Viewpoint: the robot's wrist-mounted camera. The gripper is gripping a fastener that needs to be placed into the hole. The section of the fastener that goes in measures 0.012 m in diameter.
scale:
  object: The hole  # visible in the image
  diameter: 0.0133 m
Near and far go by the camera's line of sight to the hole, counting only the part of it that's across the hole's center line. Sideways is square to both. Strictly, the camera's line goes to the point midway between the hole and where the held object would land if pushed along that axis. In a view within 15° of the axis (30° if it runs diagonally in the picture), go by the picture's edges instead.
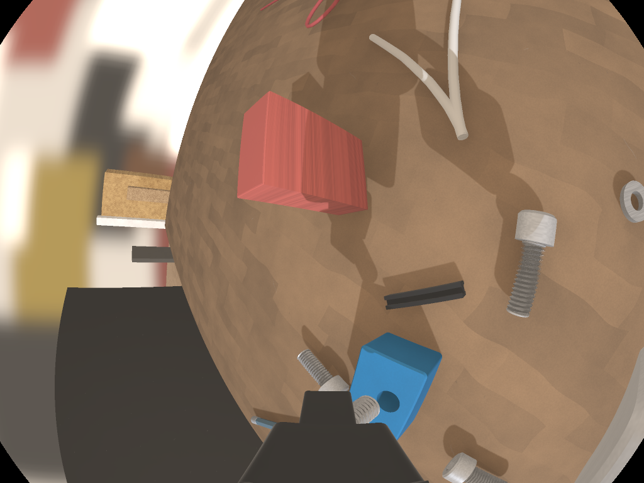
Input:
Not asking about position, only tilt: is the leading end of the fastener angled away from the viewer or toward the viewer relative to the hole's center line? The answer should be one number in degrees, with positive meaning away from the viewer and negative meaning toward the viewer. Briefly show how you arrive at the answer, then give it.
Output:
If it were straight, the fastener would be seen about 46° from end-on
It's seen about 45° from end-on
Its back end leans 46 - 45 = 1° toward the viewer, so its leading end points away from the viewer
Answer: 1
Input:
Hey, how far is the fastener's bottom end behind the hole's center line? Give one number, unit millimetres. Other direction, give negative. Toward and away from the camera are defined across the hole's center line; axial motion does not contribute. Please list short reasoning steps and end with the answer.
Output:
Leading end at (368, 406), hole at (387, 401)
Gap along the axis ≈ 18.2 mm
Pushed straight in, it lands at (389, 388)
Its miss has a component of 10.8 px toward the viewer
Scale that way ≈ 1.53 px/mm
Offset = 10.8 / 1.53 = 7.1 mm
Answer: -7.1
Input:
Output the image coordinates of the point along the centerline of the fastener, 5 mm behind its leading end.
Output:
(362, 411)
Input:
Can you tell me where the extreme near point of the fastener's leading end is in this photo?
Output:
(376, 399)
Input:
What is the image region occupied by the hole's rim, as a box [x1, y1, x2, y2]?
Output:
[376, 390, 399, 412]
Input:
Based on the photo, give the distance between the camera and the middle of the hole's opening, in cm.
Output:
12.7 cm
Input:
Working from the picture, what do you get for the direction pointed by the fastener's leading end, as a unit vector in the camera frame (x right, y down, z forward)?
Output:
[0.69, 0.07, 0.72]
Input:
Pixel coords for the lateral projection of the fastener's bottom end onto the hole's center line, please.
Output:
(367, 420)
